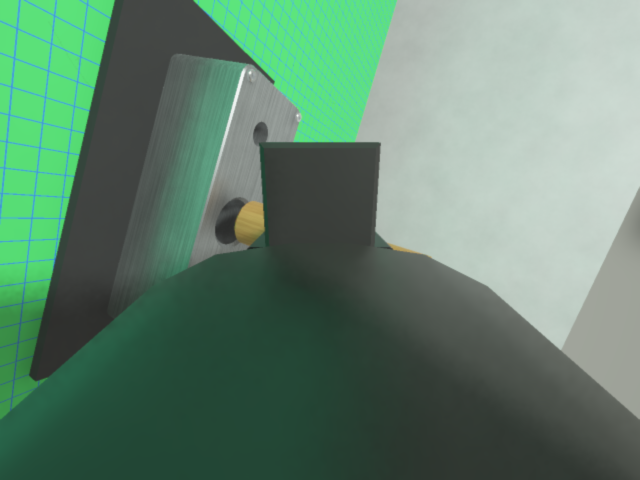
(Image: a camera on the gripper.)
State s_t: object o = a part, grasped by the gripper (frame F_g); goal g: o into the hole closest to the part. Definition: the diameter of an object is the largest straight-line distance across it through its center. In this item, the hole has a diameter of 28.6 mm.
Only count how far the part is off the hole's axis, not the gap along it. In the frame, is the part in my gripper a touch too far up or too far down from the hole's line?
up
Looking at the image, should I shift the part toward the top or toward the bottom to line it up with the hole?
Shift it toward the bottom of the image.
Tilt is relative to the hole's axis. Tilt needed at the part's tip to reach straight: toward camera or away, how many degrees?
Away, 4°
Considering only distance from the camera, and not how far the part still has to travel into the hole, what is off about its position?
It is too close to the camera
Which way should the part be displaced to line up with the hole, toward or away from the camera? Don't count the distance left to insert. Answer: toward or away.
away
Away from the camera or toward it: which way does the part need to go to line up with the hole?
away
